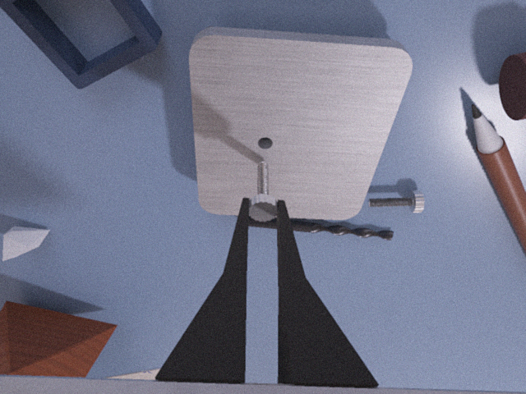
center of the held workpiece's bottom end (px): [263, 165]
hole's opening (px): [265, 143]
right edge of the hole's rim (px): [272, 143]
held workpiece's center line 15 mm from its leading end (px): [262, 195]
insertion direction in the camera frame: [0.00, -0.72, 0.70]
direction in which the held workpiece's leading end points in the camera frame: [0.00, -0.72, 0.70]
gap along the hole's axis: 0.0017 m
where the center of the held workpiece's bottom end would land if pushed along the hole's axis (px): [263, 162]
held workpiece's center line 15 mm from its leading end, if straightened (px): [262, 195]
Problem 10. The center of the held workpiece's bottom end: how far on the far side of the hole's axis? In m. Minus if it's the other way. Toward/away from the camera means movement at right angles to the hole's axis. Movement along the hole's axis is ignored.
+0.0088
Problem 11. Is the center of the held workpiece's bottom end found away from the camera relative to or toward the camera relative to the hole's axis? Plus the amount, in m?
0.0088 m away
